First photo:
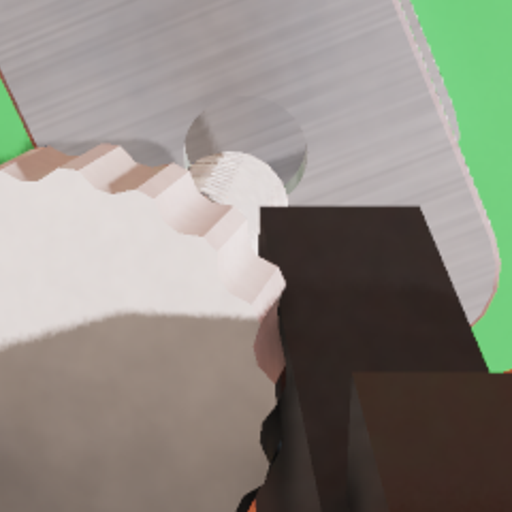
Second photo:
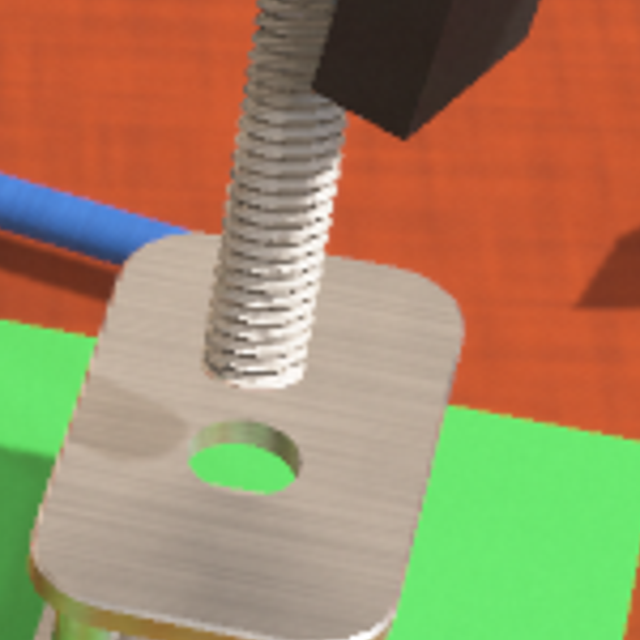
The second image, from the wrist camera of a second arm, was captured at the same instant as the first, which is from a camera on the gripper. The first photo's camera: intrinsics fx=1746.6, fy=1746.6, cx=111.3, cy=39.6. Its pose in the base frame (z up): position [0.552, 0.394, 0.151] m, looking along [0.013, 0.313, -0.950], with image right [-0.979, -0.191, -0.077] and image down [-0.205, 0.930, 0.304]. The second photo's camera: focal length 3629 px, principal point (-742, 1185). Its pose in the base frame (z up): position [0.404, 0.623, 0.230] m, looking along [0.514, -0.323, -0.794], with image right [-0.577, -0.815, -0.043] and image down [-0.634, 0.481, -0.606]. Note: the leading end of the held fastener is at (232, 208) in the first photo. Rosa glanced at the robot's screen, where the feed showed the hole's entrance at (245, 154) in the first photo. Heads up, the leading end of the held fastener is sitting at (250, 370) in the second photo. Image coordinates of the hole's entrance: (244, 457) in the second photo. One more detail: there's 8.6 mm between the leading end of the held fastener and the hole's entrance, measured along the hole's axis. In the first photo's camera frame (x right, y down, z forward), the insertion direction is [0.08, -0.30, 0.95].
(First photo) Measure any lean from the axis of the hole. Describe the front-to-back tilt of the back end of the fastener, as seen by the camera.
Leaning toward the camera

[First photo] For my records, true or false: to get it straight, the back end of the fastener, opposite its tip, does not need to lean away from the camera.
False
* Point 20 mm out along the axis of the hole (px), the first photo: (243, 275)
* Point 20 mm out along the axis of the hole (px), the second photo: (290, 252)
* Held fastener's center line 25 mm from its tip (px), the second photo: (304, 49)
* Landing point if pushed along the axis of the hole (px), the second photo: (231, 456)
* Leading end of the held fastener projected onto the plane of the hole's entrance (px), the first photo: (233, 160)
